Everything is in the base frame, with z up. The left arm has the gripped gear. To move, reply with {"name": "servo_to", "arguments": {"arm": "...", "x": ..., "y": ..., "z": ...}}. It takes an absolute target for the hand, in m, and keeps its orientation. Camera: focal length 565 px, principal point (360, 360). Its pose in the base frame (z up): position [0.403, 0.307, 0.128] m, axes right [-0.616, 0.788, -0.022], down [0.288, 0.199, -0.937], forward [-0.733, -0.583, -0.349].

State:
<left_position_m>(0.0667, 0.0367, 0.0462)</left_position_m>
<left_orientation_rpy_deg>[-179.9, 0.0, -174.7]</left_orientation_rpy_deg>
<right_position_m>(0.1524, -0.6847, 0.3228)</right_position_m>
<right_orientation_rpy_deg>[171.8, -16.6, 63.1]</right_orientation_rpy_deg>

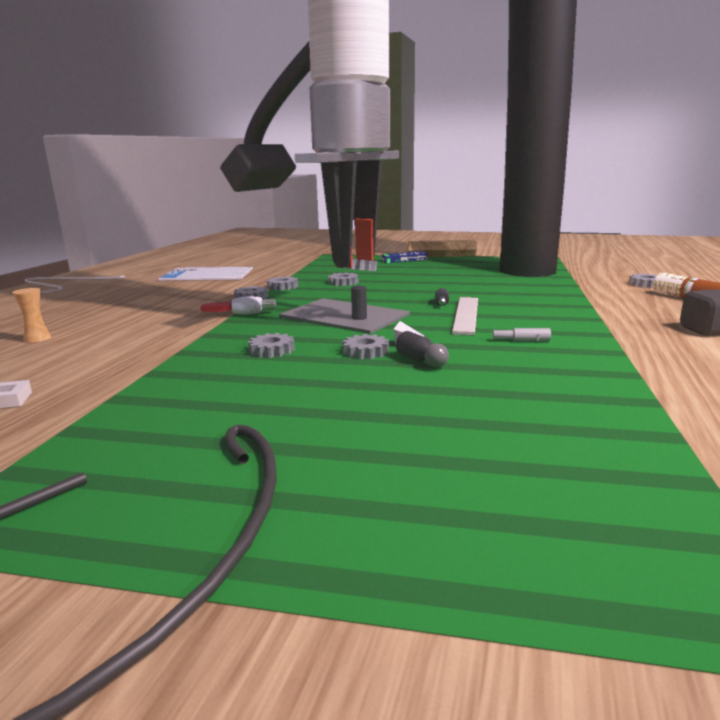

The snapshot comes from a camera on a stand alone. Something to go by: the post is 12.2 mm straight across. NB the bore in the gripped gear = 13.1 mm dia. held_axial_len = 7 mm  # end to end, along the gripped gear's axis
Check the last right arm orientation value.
[171.8, -16.6, 63.1]
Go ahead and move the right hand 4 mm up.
{"name": "servo_to", "arguments": {"arm": "right", "x": 0.1524, "y": -0.6847, "z": 0.3268}}
